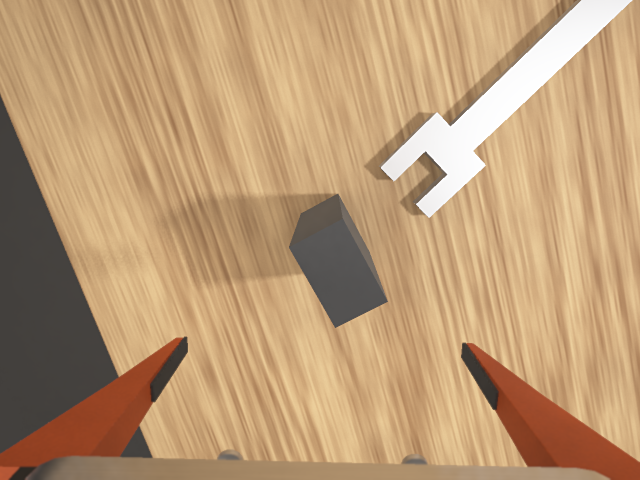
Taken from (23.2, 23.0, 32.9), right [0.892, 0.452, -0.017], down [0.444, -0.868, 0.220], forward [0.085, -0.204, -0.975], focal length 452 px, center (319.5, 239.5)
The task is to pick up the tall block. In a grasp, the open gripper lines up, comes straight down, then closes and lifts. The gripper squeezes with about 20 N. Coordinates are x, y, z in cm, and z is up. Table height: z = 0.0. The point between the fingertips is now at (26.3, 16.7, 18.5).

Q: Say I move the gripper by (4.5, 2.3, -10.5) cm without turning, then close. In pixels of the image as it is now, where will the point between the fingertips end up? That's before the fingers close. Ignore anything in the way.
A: (413, 265)

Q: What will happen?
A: A finger hits the tall block on the way in.
